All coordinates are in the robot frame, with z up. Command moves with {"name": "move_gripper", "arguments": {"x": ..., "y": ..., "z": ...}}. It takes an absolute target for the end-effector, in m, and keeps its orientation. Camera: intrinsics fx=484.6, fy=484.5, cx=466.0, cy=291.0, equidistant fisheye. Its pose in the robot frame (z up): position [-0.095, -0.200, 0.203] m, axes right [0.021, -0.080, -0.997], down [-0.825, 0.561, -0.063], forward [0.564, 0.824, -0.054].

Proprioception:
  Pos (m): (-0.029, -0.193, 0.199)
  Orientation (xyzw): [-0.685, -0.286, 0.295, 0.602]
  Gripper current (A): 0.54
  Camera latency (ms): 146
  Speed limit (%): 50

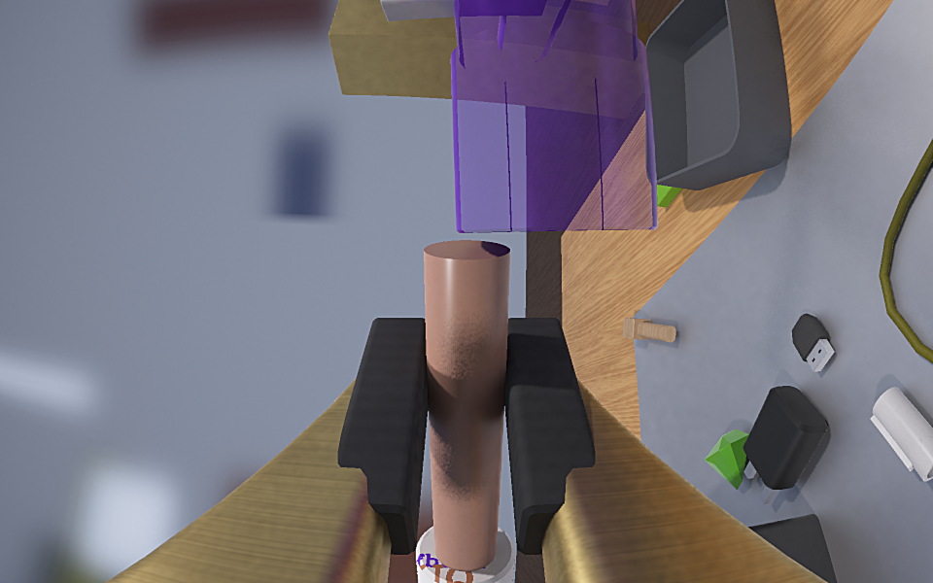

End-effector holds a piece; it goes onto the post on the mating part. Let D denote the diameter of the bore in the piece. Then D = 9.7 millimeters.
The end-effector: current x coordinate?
-0.029 m

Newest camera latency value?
146 ms

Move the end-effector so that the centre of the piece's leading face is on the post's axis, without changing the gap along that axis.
{"name": "move_gripper", "arguments": {"x": -0.029, "y": -0.192, "z": 0.208}}
